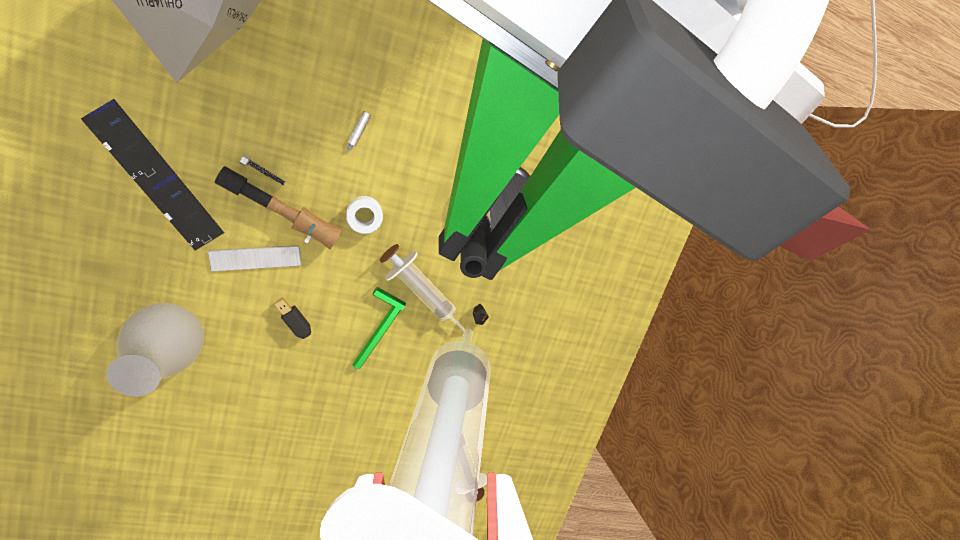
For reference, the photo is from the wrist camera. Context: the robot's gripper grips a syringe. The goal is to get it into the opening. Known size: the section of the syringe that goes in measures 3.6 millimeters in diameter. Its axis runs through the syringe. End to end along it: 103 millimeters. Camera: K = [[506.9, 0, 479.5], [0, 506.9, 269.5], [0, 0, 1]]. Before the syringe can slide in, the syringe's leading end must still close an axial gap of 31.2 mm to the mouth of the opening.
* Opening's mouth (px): (473, 267)
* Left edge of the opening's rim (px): (464, 267)
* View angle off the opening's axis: 35°
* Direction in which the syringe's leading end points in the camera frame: [0.08, -0.32, 0.94]
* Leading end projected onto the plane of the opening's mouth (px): (468, 277)
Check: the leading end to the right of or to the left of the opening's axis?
Left
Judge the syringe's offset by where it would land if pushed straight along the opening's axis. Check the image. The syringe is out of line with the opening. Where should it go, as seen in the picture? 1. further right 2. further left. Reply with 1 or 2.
1
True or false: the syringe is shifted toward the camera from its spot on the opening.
False
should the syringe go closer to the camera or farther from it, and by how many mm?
closer to the camera, 5 mm
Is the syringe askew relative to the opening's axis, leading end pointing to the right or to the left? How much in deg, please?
5° right
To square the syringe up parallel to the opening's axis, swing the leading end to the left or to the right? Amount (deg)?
5° left
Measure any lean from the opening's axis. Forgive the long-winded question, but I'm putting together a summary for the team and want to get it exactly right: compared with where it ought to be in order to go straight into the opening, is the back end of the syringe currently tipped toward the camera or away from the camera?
Toward
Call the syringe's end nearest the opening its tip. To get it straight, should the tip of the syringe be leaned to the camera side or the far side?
Lean it 16° to the camera side.
